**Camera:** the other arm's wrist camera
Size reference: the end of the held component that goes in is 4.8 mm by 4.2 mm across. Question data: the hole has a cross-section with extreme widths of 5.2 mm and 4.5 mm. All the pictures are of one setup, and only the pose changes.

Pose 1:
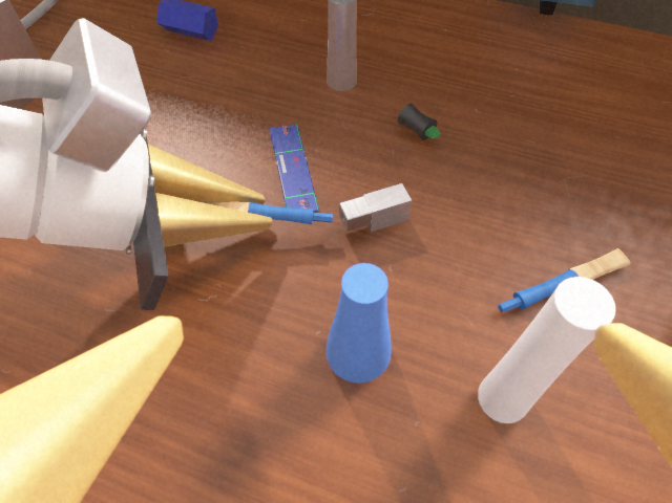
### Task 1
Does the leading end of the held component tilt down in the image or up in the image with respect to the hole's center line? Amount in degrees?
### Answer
22.2° down

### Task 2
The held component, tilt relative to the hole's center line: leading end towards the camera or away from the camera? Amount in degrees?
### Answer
8.2° towards

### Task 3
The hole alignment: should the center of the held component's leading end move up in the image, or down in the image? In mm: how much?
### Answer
1.2 mm down
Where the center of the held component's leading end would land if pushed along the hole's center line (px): (342, 215)
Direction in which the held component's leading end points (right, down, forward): [0.99, 0.09, 0.07]

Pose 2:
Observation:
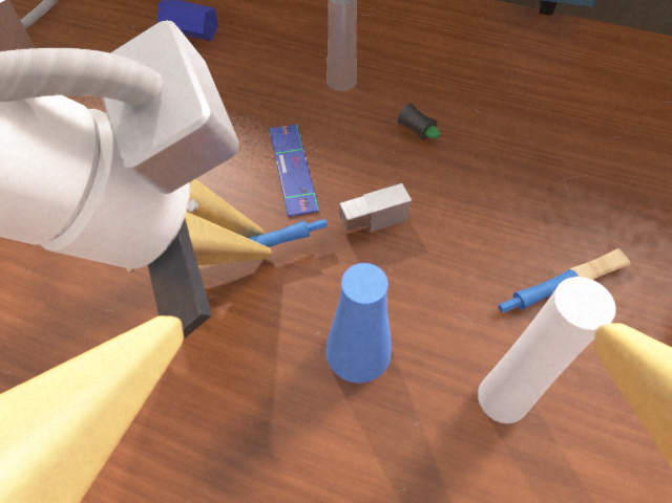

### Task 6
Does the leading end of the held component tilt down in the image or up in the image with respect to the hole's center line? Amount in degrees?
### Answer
0.0°

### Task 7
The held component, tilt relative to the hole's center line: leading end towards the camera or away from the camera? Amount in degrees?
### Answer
0.0°

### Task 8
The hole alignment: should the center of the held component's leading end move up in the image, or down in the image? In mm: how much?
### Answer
0.0 mm
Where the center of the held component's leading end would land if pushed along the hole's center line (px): (343, 217)
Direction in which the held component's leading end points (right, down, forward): [0.94, -0.30, 0.19]
